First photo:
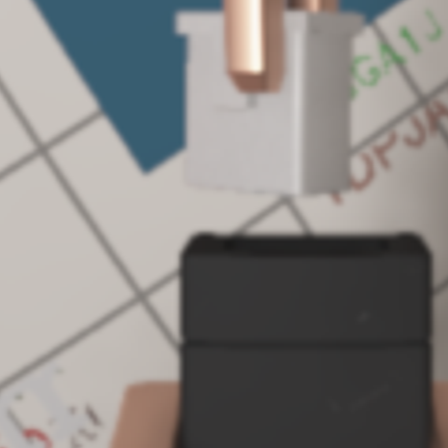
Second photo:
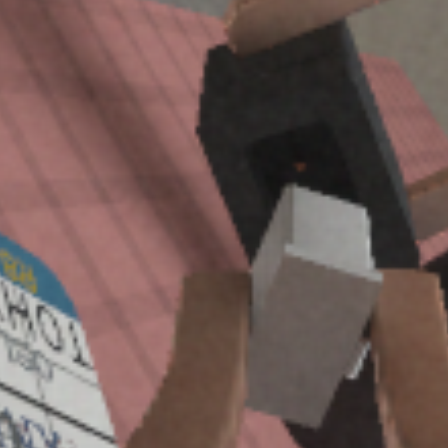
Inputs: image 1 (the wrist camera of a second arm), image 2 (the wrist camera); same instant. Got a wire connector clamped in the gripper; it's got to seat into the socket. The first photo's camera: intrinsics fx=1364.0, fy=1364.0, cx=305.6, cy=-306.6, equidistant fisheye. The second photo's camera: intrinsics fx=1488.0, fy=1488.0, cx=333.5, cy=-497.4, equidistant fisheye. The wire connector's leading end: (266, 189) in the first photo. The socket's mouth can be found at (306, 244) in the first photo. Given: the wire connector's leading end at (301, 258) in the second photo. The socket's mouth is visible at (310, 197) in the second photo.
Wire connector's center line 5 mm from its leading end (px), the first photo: (267, 139)
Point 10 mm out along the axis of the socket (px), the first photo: (306, 143)
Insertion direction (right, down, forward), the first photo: [0.00, 0.97, -0.26]
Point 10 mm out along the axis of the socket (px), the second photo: (313, 240)
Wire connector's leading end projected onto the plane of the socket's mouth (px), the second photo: (300, 236)
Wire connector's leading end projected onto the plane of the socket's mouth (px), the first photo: (266, 241)

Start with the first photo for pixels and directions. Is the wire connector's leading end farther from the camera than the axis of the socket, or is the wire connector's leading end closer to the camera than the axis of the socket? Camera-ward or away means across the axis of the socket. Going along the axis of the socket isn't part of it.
Farther

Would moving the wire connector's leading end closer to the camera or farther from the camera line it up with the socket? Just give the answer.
Closer

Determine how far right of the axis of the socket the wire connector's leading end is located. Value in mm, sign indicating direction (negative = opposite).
-3.8

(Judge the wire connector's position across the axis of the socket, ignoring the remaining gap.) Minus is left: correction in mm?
3.8 mm

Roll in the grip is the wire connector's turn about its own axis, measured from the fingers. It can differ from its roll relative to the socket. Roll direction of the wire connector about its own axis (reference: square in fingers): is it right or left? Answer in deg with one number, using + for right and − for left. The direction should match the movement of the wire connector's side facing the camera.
-20

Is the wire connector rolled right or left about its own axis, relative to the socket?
Left
